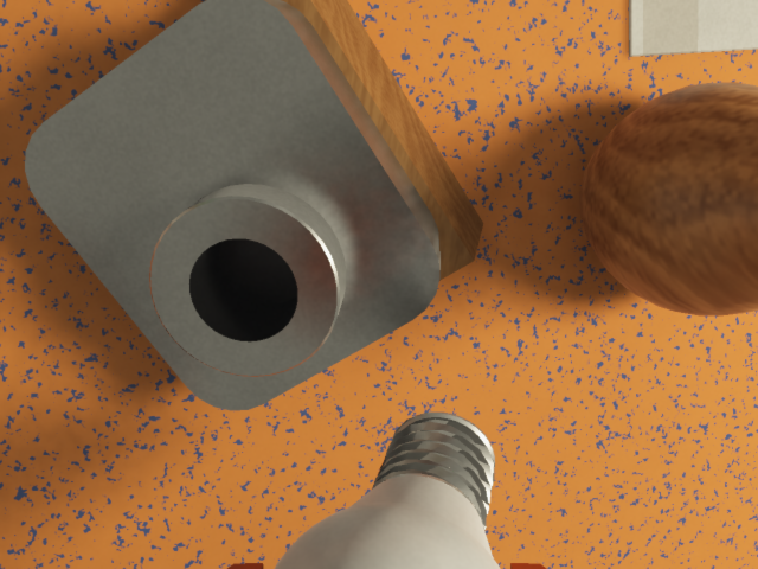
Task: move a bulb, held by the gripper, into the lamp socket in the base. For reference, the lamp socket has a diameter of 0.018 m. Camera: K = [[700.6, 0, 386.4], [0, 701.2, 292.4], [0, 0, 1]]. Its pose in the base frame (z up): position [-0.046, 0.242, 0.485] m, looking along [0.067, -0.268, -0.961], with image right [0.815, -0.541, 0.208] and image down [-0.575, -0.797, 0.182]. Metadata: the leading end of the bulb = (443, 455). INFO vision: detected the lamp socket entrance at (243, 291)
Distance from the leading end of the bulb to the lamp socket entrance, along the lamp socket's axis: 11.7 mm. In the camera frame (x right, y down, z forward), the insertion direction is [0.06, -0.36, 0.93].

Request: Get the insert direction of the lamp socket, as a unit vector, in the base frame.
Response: [0.32, 0.00, -0.95]
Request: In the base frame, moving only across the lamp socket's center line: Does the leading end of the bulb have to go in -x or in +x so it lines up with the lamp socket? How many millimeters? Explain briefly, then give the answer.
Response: Move right ≈ -37.7 mm, along [0.64, -0.74, 0.22]
Move away from the camera ≈ -13.0 mm, along [-0.70, -0.67, -0.24]
x: -37.7 × 0.64 + -13.0 × -0.7 = -15.0 mm
Answer: -x, 15.0 mm
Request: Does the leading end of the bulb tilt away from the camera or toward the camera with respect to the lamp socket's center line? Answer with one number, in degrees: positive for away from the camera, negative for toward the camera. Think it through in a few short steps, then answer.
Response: Leading end at (443, 455)
20 mm back along its center line: (416, 543)
If it were straight, that would be at (445, 543)
The difference has a component of 8.9 px away from the camera
At about 6.26 px/mm, that's 8.9 / 6.26 = 1.4 mm
Its rear end leans asin(1.4 / 20) = 4° that way, so its leading end points toward the camera
Answer: -4
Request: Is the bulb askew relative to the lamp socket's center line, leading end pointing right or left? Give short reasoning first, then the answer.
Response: Leading end at (443, 455)
20 mm back along its center line: (416, 543)
If it were straight, that would be at (445, 543)
The difference has a component of 26.2 px left
At about 7.62 px/mm, that's 26.2 / 7.62 = 3.4 mm
Its rear end leans asin(3.4 / 20) = 10° that way, so its leading end points right
Answer: right
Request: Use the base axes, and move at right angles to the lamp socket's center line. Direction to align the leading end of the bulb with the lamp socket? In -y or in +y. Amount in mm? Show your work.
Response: Move right ≈ -37.7 mm, along [0.64, -0.74, 0.22]
Move away from the camera ≈ -13.0 mm, along [-0.70, -0.67, -0.24]
y: -37.7 × -0.74 + -13.0 × -0.67 = 36.6 mm
Answer: +y, 36.6 mm
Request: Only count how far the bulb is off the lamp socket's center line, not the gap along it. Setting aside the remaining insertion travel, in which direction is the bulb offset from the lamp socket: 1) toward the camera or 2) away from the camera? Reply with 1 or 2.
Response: 2
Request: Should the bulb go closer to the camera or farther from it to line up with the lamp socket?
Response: Closer
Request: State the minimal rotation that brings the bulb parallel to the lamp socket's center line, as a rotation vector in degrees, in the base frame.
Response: [4, 10, 1]
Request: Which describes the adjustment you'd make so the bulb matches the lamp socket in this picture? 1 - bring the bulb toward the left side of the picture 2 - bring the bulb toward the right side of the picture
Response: 1
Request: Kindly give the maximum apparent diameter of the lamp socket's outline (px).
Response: 112 px
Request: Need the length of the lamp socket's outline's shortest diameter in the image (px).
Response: 99 px
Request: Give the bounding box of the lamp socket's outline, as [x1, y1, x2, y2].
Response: [189, 239, 298, 341]
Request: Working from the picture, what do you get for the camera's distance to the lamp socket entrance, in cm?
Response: 11.7 cm
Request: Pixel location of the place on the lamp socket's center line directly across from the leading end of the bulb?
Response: (223, 319)
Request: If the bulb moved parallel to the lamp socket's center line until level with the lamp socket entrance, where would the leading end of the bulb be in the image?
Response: (442, 416)
